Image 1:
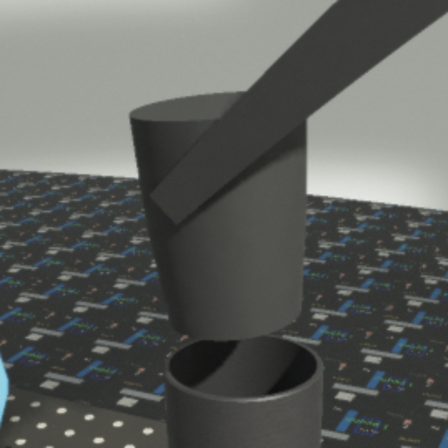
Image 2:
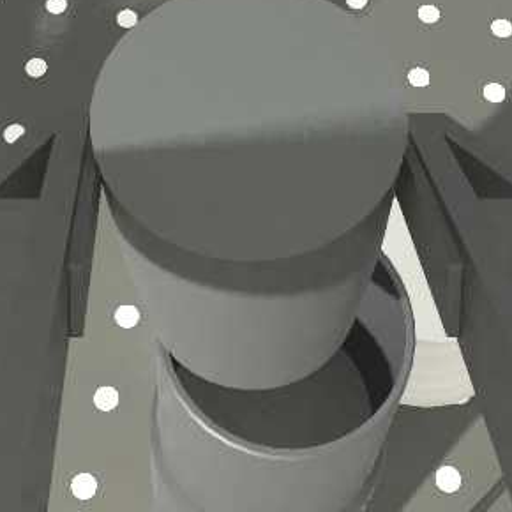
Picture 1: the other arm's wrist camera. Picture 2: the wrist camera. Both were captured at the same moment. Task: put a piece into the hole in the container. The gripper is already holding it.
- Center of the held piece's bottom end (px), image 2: (251, 283)
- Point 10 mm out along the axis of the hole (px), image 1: (242, 320)
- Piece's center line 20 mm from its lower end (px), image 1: (226, 219)
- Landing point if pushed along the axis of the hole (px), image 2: (247, 320)
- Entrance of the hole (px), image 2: (285, 324)
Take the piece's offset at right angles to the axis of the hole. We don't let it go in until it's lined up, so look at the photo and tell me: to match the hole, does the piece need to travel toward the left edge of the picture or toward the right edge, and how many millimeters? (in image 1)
Toward the right edge, 1.6 mm
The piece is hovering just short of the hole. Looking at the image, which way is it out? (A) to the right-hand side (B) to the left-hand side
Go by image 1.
B
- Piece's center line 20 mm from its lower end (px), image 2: (250, 212)
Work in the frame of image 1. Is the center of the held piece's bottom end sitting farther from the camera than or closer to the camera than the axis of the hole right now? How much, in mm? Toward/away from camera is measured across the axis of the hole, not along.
4.9 mm closer
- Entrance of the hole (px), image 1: (243, 363)
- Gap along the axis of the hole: 13.9 mm
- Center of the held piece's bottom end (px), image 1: (234, 312)
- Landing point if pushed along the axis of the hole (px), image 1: (235, 373)
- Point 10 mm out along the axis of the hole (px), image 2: (290, 298)
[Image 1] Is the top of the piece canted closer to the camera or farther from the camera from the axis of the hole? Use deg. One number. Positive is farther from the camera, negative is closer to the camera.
-2
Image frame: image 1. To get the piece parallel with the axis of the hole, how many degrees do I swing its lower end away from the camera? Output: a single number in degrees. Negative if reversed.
-2
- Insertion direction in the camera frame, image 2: [0.00, 0.58, 0.82]
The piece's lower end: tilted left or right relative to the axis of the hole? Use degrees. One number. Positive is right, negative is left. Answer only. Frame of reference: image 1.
4
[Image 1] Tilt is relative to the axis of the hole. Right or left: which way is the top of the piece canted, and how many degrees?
Left, 4 degrees
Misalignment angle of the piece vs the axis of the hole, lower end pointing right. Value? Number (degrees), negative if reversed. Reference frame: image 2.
3
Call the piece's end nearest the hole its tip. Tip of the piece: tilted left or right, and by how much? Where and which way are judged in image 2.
Right by 3°
